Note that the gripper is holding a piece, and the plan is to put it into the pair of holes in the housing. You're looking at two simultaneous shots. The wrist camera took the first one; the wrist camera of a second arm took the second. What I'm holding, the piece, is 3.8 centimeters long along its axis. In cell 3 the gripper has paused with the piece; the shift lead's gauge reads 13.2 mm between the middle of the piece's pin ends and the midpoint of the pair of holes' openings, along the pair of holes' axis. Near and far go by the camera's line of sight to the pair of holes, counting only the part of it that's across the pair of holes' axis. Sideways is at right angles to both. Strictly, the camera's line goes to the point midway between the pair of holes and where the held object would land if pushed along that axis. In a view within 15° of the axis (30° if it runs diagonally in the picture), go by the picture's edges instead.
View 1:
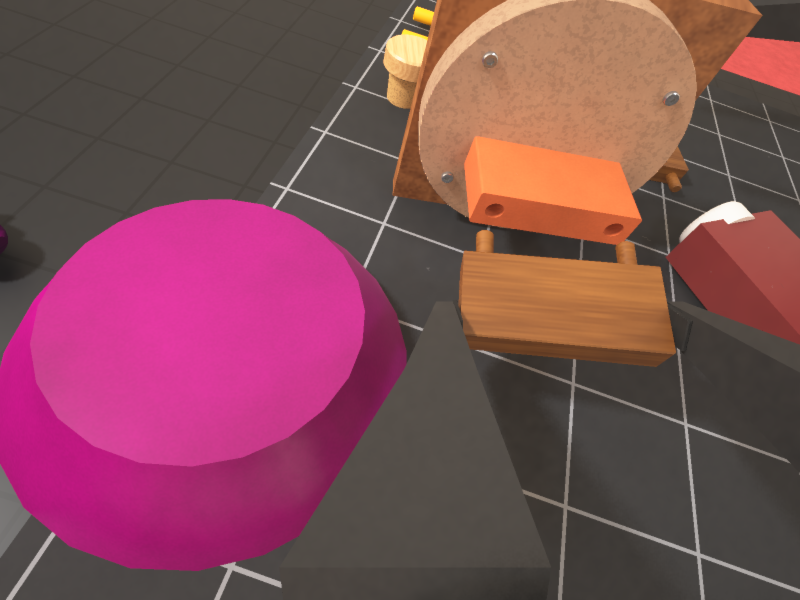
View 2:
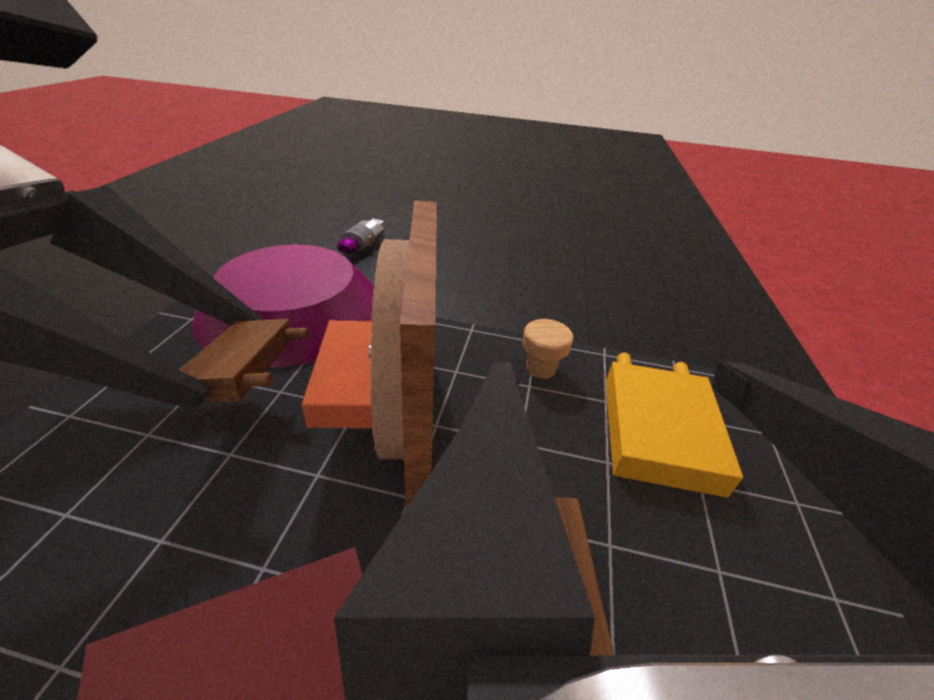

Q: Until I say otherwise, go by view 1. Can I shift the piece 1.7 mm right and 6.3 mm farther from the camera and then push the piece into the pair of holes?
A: Not yet. Swing the piece's tail end 7.5° right and 4.7° closer to the camera, pivoting on its leading end. Turn it 11.6° clockwise, as seen from its tail end. Then make that move, and slide it straight in.
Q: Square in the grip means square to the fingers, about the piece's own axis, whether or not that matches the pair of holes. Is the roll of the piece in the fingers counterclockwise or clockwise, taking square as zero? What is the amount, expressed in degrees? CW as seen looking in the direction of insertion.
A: 0.5° counterclockwise
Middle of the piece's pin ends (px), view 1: (554, 239)
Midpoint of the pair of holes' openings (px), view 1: (555, 220)
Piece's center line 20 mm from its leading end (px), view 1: (557, 294)
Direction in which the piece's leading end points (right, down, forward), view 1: [0.10, -0.88, 0.47]
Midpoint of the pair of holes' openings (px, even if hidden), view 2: (319, 369)
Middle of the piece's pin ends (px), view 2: (290, 354)
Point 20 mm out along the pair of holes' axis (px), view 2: (273, 368)
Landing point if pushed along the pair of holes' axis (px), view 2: (320, 354)
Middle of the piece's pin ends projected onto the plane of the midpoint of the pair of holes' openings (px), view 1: (547, 209)
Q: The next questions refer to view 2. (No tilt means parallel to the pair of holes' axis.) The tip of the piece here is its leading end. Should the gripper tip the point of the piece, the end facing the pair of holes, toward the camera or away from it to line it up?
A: Away from it
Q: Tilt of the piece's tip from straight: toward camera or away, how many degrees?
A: Toward, 8.0°
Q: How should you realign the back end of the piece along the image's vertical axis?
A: Tilt it up
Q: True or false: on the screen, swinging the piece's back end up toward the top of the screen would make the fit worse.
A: False
